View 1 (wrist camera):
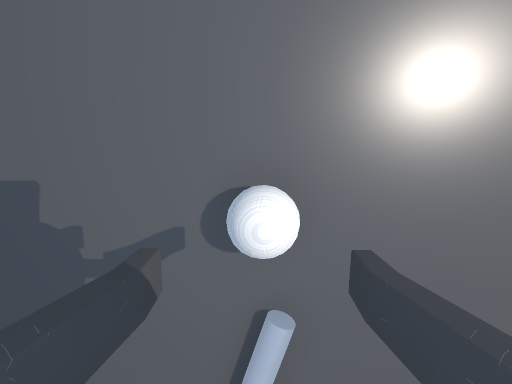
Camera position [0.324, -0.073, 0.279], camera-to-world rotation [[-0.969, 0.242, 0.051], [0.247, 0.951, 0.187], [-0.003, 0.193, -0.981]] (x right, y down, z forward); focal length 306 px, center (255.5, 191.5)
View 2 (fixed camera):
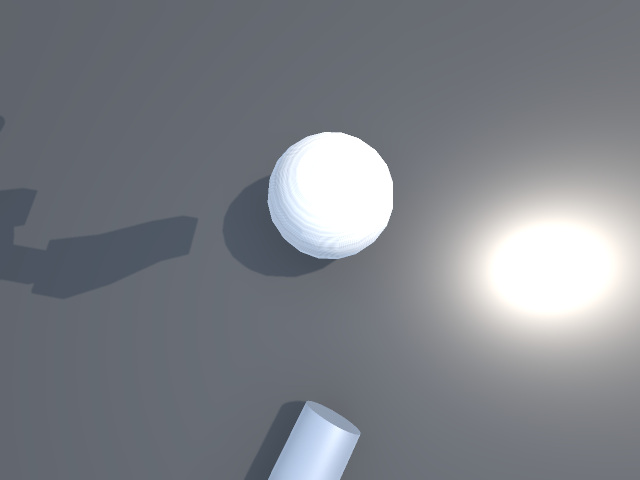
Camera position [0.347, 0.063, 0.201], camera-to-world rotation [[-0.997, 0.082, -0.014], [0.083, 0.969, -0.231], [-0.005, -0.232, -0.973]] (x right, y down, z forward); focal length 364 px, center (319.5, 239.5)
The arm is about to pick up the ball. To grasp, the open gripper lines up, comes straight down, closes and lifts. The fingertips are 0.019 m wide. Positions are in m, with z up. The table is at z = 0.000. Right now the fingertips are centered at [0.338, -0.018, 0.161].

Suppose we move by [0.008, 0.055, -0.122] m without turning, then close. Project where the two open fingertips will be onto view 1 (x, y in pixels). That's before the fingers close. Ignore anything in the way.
[217, 267] and [309, 268]

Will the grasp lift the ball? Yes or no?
No

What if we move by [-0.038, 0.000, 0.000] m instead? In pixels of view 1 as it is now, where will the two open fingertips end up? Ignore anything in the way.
[250, 248] and [441, 250]

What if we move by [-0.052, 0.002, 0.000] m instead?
[284, 244] and [476, 246]
